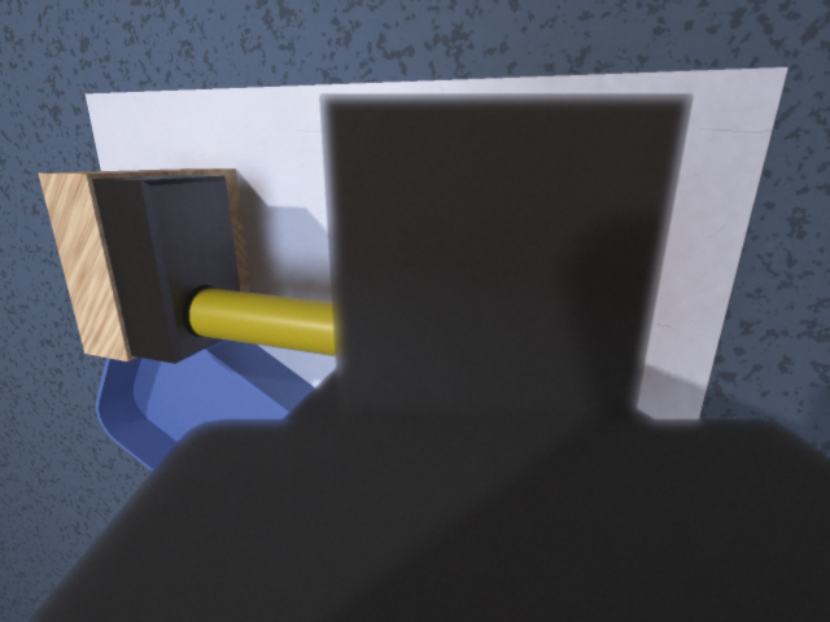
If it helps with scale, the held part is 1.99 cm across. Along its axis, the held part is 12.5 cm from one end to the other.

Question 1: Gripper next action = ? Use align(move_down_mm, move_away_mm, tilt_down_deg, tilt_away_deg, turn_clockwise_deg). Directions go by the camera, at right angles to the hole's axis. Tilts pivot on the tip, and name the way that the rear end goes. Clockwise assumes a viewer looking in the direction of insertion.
align(-0.3, 0.8, 0, 0, 0)
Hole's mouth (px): (203, 311)
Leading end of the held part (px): (208, 312)
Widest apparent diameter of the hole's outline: 53 px
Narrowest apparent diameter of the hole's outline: 39 px
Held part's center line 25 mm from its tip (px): (260, 319)
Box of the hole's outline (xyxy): [182, 284, 222, 337]
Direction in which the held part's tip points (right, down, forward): [-0.95, -0.11, 0.31]
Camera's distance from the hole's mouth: 20.6 cm
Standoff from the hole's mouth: 3 mm
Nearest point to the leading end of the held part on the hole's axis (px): (210, 311)
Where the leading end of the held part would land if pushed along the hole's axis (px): (202, 311)
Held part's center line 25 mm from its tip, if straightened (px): (259, 319)
